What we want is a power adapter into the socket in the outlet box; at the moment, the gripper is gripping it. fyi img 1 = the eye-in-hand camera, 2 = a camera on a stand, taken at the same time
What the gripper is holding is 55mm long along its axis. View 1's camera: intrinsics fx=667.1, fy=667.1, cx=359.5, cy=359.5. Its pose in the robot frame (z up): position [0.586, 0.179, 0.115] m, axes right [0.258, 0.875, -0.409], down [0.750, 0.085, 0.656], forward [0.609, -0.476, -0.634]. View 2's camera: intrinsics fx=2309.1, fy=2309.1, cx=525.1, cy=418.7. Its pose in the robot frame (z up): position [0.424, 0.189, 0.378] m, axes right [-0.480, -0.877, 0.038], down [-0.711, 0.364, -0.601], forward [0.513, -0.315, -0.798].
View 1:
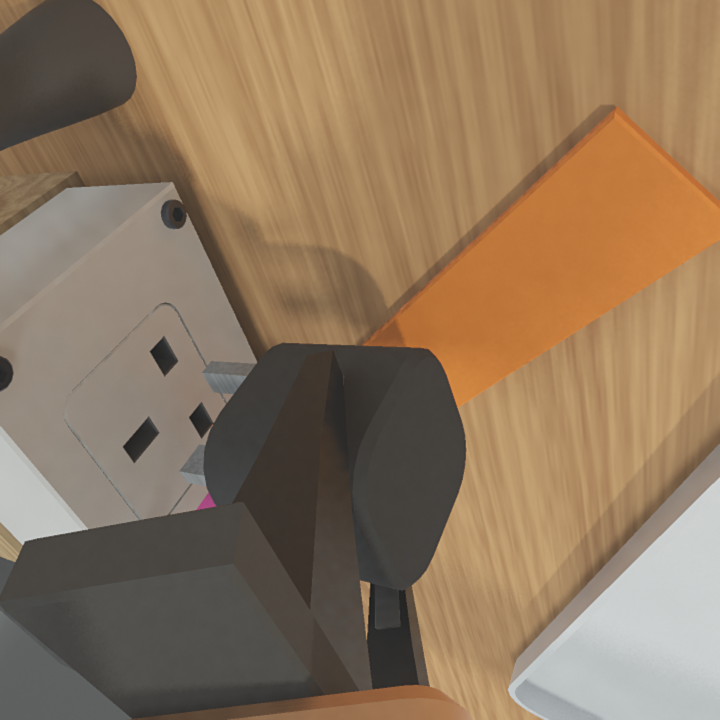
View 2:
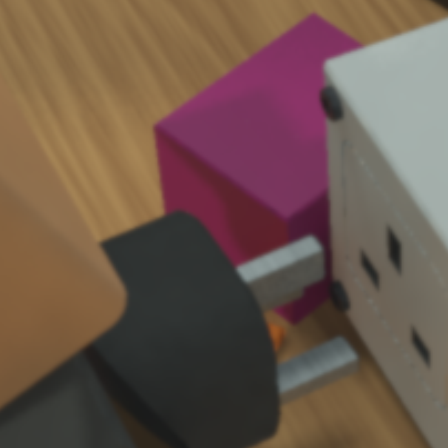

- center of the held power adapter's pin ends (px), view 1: x=209, y=438
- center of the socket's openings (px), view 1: x=160, y=416
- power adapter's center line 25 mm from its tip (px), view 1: x=295, y=450
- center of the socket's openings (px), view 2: x=394, y=276
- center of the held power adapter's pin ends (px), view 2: x=321, y=282
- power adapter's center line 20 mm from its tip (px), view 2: x=227, y=323
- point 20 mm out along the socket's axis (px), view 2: x=299, y=312
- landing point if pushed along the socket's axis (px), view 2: x=383, y=258
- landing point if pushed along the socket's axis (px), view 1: x=168, y=430

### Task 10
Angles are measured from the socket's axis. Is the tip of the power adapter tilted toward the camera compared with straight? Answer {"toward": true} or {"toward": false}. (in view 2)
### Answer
{"toward": false}

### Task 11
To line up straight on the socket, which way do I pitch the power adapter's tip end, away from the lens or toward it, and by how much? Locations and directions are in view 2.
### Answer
Toward the lens, 2°

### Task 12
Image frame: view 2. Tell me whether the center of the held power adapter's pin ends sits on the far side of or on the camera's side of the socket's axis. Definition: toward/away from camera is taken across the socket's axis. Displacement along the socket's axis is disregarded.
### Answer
far side

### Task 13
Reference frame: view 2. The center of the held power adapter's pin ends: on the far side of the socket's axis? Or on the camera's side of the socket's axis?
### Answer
far side

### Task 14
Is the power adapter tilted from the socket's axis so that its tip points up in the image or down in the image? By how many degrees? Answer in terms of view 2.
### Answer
3 degrees up

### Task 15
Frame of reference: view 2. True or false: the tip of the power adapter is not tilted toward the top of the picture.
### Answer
False

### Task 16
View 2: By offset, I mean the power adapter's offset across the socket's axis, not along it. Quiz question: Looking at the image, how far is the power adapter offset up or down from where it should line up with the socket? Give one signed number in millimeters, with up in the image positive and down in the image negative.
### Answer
+3.8 mm

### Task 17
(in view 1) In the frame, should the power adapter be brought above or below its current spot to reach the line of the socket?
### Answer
Above

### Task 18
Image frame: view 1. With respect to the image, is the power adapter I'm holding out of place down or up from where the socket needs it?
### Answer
down
